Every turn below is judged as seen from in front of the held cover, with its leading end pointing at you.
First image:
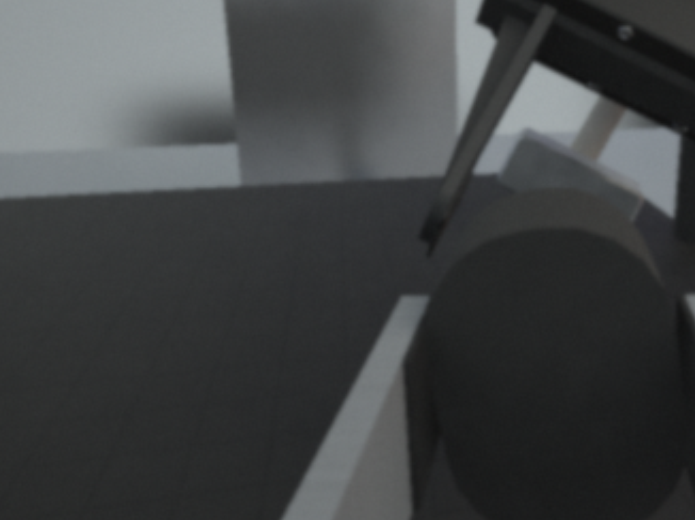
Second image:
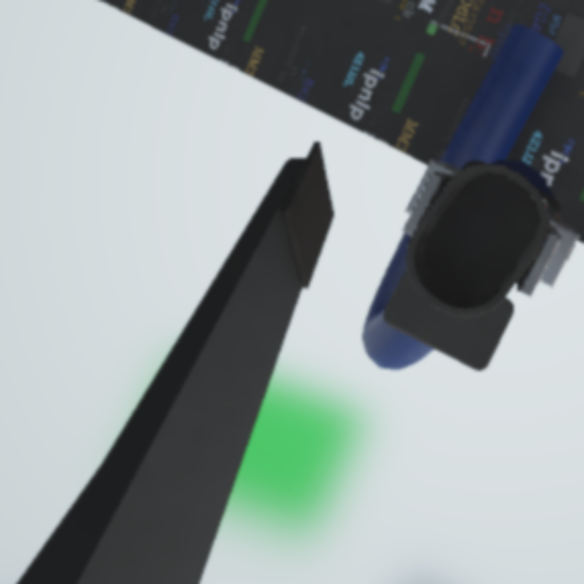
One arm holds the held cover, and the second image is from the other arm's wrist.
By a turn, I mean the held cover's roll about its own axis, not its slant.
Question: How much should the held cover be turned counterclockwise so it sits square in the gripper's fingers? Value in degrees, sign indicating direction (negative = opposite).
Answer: 8
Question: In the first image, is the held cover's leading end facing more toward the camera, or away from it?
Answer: Away
